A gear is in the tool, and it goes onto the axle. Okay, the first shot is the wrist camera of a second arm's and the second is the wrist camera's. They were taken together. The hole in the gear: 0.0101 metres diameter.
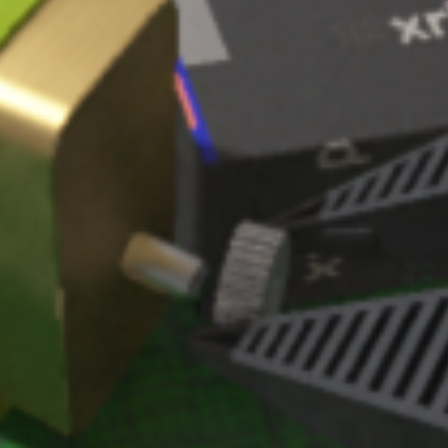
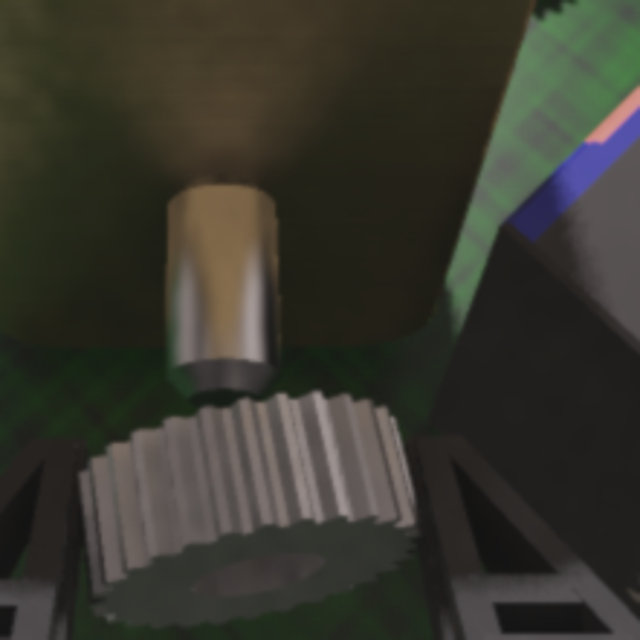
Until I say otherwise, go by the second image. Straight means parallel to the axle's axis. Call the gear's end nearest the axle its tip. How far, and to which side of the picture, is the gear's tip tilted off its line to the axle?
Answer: 10° to the left

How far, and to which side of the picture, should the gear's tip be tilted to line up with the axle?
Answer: 10° to the right

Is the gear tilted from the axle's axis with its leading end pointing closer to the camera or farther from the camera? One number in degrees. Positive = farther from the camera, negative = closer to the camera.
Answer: 2

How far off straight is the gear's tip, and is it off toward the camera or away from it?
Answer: 2°, away from the camera

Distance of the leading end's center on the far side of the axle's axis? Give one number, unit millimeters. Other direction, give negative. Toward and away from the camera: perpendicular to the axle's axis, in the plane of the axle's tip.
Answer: -3
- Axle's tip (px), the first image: (204, 286)
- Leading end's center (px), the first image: (231, 284)
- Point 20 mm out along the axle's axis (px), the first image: (295, 328)
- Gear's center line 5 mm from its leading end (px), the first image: (255, 291)
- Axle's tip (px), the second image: (224, 400)
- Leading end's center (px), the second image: (237, 458)
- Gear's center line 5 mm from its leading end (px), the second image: (249, 524)
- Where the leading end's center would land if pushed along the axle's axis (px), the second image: (236, 387)
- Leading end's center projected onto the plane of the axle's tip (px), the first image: (207, 273)

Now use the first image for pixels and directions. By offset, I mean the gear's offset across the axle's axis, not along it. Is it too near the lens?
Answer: Yes

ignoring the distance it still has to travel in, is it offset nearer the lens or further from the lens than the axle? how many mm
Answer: nearer the lens, 2 mm
